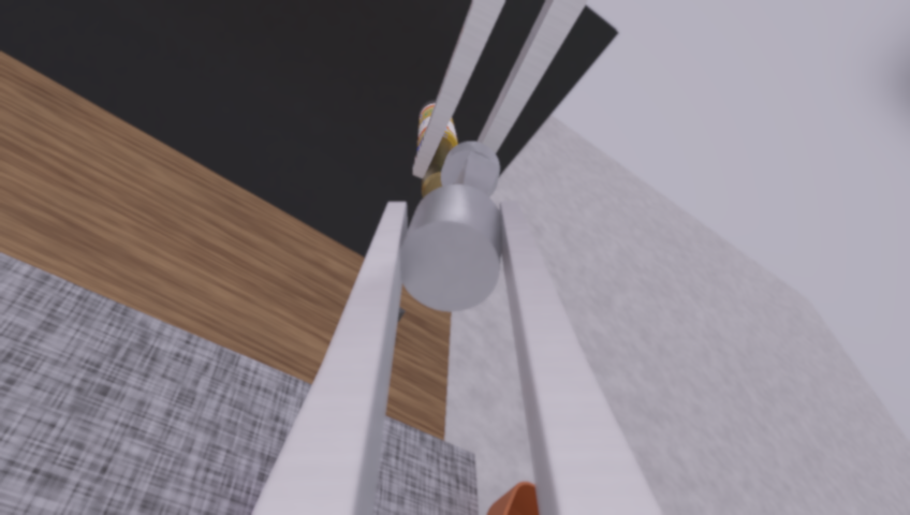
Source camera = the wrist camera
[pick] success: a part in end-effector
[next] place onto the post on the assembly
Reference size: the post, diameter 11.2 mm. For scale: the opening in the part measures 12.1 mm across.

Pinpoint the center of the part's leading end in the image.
[471, 167]

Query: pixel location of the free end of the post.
[441, 192]

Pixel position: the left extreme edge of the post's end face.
[424, 192]

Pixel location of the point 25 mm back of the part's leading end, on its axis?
[463, 201]

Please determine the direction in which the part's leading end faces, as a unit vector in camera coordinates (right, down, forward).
[0.10, -0.44, 0.89]

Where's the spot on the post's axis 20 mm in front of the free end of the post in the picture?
[443, 213]

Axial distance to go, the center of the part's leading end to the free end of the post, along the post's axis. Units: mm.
2 mm

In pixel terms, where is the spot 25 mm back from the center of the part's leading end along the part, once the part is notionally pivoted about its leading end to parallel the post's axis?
[478, 191]

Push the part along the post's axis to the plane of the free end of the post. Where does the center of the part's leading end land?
[471, 166]

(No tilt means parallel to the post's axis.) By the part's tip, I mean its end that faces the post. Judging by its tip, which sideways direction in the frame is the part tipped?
Right

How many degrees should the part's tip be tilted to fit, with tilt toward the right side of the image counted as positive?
-8°

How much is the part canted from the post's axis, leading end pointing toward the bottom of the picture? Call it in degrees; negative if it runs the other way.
-6

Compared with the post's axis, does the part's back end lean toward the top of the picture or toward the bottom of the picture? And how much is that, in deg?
6 deg down

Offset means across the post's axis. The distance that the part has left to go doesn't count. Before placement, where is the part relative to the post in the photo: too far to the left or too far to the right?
It's too far to the right.

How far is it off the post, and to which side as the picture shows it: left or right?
8 mm to the right

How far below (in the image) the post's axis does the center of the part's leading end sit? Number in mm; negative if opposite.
-7

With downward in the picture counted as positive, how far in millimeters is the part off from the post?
-7 mm

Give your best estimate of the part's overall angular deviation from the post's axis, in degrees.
10
